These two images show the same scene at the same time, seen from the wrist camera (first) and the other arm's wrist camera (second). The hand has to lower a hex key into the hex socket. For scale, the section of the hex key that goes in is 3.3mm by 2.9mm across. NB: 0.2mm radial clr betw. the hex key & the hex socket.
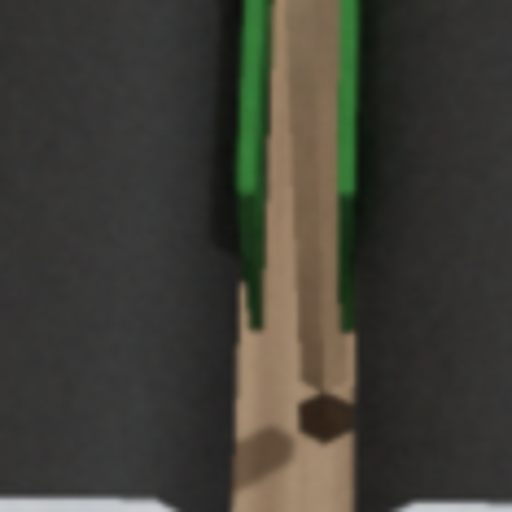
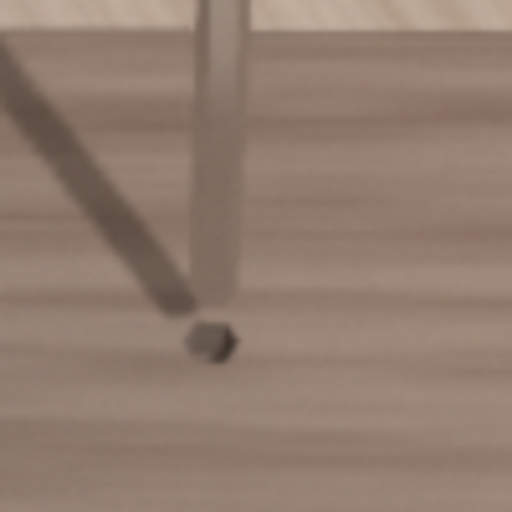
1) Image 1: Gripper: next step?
It's lined up and straight, so slide it straight in.
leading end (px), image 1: (324, 370)
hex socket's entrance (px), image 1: (325, 417)
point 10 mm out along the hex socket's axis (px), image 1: (323, 339)
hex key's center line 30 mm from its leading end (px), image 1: (317, 87)
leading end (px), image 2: (212, 290)
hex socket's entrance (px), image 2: (210, 341)
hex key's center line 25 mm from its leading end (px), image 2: (221, 57)
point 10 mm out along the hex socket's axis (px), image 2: (214, 256)
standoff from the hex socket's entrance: 6.1 mm
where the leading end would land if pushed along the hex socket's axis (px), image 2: (210, 342)
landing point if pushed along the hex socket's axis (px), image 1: (325, 417)
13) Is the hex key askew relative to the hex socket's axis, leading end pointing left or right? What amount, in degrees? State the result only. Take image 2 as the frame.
0 deg
